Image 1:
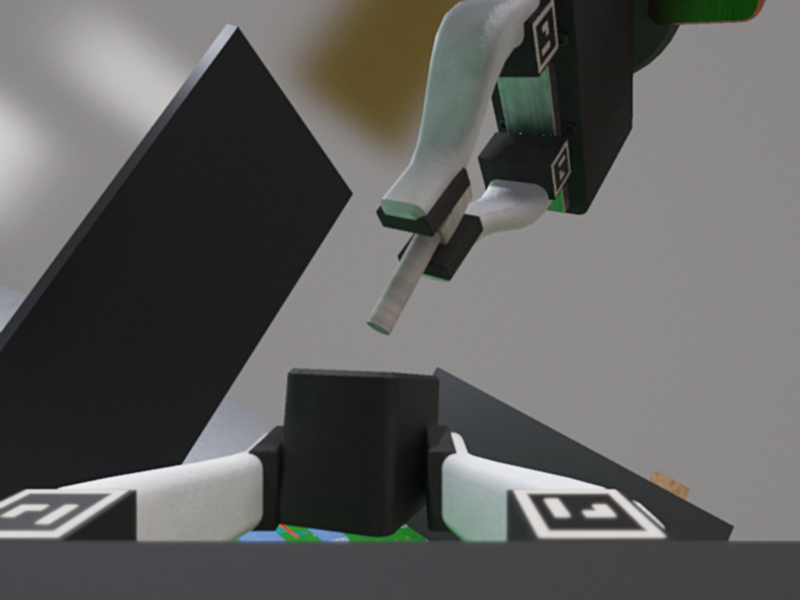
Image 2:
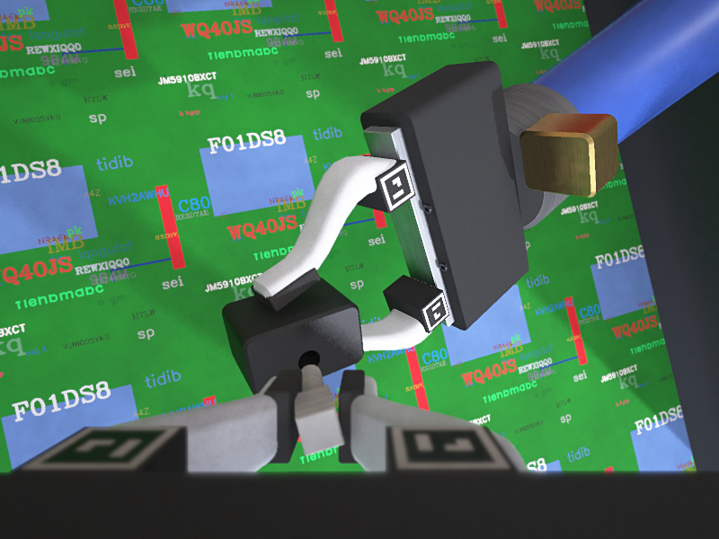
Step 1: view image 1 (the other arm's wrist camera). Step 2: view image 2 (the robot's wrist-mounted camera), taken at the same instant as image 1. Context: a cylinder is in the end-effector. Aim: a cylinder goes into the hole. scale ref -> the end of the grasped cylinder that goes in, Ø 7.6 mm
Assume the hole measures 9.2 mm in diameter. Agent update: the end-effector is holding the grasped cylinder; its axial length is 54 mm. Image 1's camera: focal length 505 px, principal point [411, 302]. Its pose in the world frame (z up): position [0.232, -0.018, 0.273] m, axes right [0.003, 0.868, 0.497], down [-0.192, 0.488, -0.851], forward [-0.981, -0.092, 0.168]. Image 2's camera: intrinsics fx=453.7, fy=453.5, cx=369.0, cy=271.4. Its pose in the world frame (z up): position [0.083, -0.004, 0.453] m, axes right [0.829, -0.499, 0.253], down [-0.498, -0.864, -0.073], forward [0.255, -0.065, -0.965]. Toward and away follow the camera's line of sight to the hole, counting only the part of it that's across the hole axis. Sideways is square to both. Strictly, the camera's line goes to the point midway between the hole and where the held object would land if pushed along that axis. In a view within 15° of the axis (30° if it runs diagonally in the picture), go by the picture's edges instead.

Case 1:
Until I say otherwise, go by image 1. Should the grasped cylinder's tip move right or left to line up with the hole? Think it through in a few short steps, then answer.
Tip at [378, 328], hole at [361, 371]
Gap along the axis ≈ 12.5 mm
Pushed straight in, it lands at [375, 372]
Its miss has a component of 14.6 px right
Scale that way ≈ 3.6 px/mm
Offset = 14.6 / 3.6 = 4.1 mm
Answer: left

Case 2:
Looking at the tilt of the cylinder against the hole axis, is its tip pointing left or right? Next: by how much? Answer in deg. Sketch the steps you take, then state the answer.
Tip at [378, 328]
30 mm back along its center line: [424, 243]
If it were straight, that would be at [383, 227]
The difference has a component of 42.3 px right
At about 3.34 px/mm, that's 42.3 / 3.34 = 12.7 mm
Its rear end leans asin(12.7 / 30) = 25° that way, so its tip points left
Answer: 25° left

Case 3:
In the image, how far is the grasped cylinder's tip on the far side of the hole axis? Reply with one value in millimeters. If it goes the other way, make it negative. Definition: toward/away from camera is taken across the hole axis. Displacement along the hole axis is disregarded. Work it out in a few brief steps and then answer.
Image 1: tip at [378, 328], hole at [361, 371]
Image 2: tip at [310, 375], hole at [309, 360]
Let g be the gap along the axis, d the offset away from image 1's camera, and s the offset to the right in image 1
s ≈ 4.1 mm
In image 1 it looks 12.5 mm out along the axis: 1.0 g - 0.01 d = 12.5
In image 2 it looks -2.7 mm across the axis (right is positive): -1.0 d + 0.05 s = -2.7
Solving: g = 12.5 mm, d = 2.9 mm
Answer: +2.9

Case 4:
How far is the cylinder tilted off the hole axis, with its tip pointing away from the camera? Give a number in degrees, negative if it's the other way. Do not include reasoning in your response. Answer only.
-8
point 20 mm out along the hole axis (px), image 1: [365, 300]
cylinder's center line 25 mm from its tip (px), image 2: [314, 395]
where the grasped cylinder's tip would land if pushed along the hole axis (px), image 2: [298, 358]

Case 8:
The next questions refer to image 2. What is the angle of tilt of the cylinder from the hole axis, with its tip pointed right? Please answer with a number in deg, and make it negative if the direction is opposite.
+7

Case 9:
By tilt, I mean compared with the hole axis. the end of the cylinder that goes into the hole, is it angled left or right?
right
